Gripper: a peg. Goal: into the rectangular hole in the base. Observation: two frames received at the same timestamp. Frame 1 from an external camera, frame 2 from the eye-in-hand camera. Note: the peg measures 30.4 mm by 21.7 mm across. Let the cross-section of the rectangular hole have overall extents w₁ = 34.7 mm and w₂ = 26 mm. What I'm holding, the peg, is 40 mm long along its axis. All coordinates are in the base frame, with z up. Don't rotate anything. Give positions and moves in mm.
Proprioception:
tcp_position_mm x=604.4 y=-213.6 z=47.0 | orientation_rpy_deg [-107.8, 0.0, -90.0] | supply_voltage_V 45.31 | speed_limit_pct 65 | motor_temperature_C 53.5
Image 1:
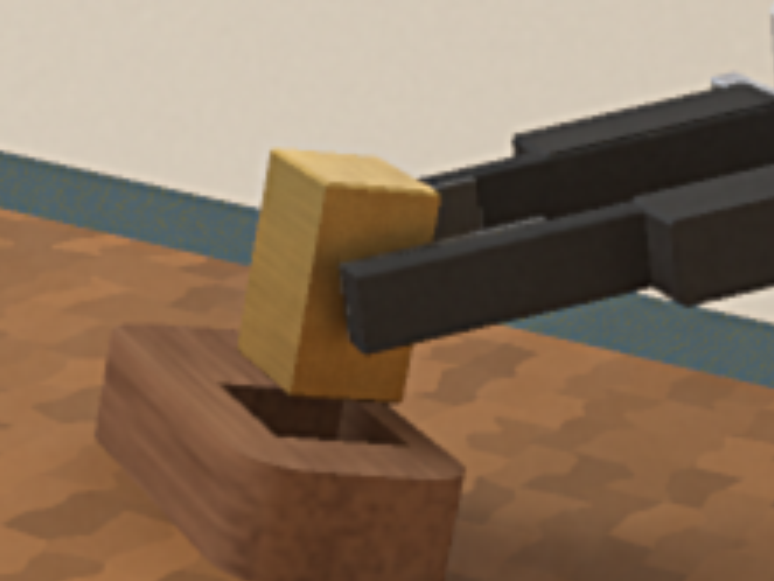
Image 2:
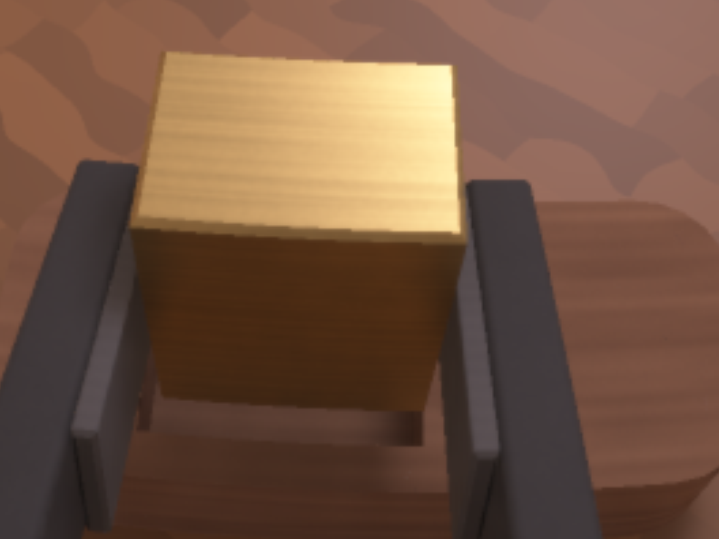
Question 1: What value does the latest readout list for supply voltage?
45.31 V
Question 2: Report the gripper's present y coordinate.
-213.6
